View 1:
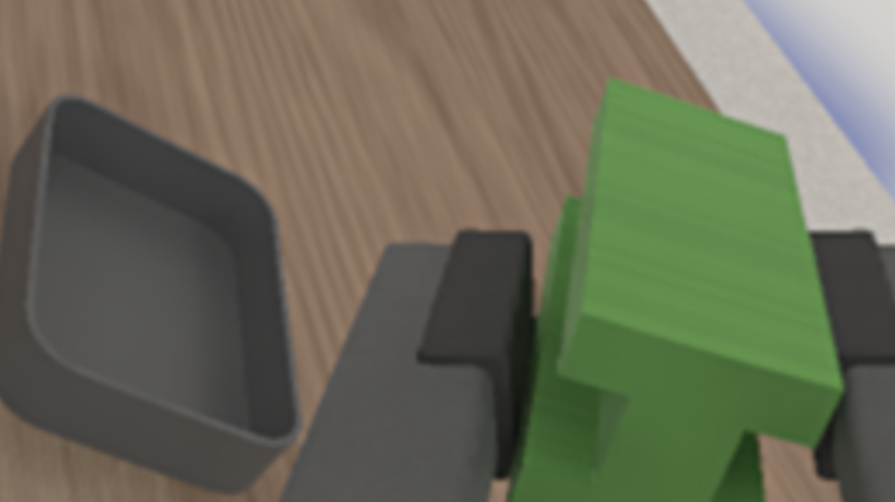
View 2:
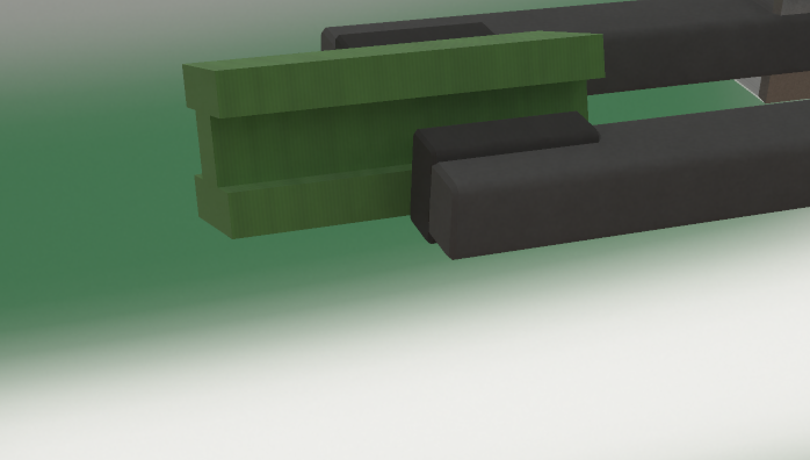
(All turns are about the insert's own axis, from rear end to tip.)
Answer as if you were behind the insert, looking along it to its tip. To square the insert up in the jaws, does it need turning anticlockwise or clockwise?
anticlockwise
